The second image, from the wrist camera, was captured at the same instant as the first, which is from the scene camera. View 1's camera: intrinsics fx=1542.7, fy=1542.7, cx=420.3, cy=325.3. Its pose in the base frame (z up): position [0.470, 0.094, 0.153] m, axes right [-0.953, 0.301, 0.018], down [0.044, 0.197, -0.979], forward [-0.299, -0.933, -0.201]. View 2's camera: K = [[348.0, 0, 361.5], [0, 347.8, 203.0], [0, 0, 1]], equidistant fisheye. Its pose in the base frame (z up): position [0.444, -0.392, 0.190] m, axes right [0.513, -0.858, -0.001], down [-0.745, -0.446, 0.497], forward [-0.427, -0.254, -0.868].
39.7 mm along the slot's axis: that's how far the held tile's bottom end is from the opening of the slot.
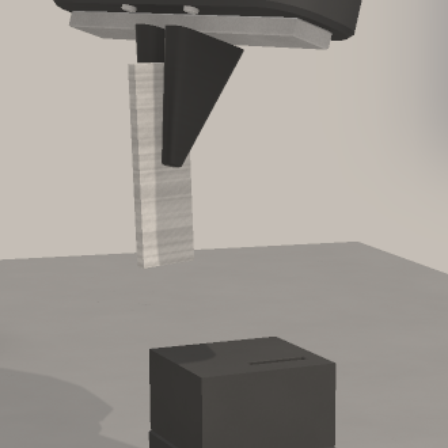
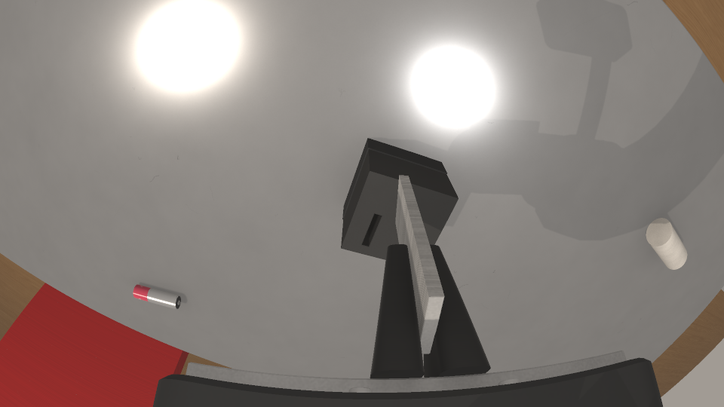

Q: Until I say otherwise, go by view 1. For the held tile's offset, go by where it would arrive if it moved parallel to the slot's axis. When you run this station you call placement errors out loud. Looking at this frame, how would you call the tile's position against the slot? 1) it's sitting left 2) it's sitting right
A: 1
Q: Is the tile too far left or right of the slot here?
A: left
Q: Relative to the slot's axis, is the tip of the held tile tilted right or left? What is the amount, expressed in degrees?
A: right, 1°
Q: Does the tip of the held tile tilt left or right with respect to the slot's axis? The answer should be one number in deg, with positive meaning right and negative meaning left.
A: 1
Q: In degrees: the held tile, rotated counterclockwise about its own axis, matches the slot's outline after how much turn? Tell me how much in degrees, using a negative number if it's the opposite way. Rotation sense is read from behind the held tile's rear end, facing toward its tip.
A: -17
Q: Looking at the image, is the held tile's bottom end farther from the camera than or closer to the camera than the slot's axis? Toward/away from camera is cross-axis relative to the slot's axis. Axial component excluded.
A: closer
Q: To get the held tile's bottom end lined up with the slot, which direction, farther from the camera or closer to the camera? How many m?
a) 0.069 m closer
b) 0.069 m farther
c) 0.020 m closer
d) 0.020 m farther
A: d
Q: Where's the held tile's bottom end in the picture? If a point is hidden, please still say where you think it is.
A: [166, 264]
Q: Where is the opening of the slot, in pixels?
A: [277, 360]
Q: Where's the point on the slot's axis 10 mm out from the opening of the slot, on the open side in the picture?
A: [277, 334]
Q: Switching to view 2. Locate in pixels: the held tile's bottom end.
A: [401, 199]
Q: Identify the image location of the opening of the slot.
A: [371, 230]
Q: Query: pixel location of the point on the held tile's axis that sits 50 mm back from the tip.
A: [419, 278]
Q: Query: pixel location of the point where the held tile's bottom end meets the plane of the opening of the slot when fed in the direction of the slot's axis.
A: [393, 162]
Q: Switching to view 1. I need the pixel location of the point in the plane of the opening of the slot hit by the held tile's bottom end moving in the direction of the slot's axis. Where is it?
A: [167, 374]
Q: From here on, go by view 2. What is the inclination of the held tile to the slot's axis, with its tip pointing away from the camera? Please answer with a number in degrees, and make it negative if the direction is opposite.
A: 1
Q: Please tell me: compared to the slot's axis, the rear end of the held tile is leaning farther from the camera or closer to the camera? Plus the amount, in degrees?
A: closer, 1°
